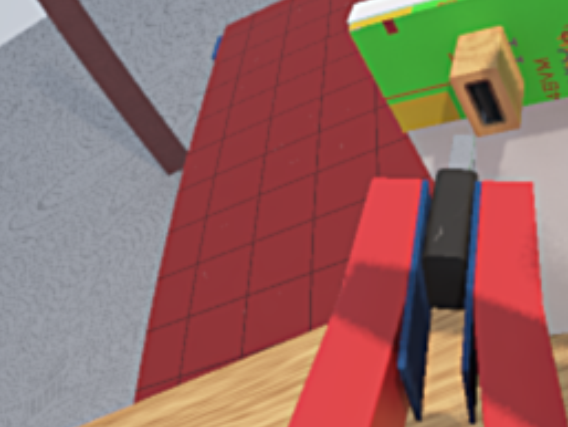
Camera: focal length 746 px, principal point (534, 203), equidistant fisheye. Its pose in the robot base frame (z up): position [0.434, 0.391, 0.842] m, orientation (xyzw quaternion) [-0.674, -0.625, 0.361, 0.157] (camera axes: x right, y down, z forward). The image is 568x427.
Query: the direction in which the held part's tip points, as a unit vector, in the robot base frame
[-1.00, 0.00, 0.00]
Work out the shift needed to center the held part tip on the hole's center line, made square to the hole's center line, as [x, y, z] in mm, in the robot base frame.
[0.0, 1.6, -2.7]
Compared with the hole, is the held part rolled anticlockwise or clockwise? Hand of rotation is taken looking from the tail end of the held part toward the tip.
clockwise
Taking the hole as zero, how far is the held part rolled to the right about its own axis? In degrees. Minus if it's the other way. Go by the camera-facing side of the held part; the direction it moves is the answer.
18
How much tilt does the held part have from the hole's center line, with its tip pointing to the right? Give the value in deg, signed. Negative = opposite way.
0
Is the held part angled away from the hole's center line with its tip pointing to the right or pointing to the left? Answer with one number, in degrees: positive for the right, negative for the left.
0
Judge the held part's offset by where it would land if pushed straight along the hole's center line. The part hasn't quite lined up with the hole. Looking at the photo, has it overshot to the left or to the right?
It has overshot to the left.
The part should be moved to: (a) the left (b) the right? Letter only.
b
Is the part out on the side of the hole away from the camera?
No
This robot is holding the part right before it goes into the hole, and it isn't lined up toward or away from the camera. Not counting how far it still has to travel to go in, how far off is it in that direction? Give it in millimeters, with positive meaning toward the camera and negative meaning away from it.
+1.7 mm
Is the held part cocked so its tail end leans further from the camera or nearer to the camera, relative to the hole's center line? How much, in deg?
0°
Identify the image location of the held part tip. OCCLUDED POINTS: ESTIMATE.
(465, 155)
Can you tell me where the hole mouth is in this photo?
(485, 103)
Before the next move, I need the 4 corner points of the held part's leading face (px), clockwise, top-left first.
(453, 134), (475, 134), (477, 176), (456, 175)
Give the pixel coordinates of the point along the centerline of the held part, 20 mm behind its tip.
(454, 227)
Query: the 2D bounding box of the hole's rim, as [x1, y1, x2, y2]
[467, 81, 503, 124]
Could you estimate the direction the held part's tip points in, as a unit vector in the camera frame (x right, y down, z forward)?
[0.04, -0.73, 0.68]
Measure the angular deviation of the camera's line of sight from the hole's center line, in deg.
40
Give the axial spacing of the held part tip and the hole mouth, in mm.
20.1
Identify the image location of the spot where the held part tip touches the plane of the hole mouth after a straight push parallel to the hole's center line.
(475, 96)
